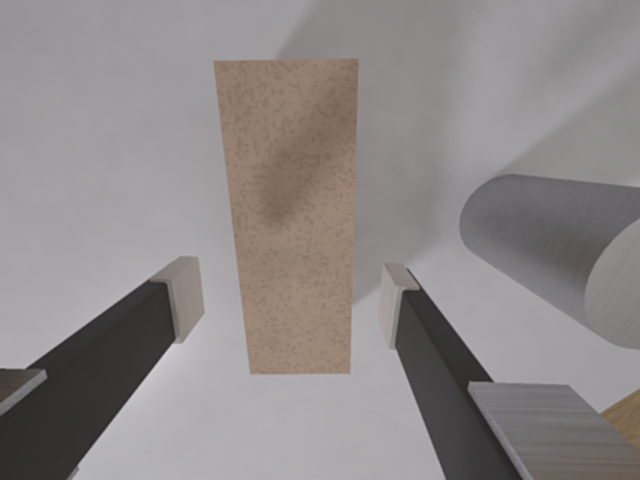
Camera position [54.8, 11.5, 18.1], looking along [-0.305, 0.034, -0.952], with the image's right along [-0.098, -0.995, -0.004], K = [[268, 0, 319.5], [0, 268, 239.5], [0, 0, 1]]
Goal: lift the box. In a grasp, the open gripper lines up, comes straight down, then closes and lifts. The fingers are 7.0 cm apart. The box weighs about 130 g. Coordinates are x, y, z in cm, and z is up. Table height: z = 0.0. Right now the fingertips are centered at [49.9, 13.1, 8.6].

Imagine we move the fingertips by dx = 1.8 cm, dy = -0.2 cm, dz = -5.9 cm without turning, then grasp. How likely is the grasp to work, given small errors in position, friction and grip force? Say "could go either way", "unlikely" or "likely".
likely

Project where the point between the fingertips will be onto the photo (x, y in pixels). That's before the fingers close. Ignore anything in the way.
[300, 211]

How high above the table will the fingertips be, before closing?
2.7 cm
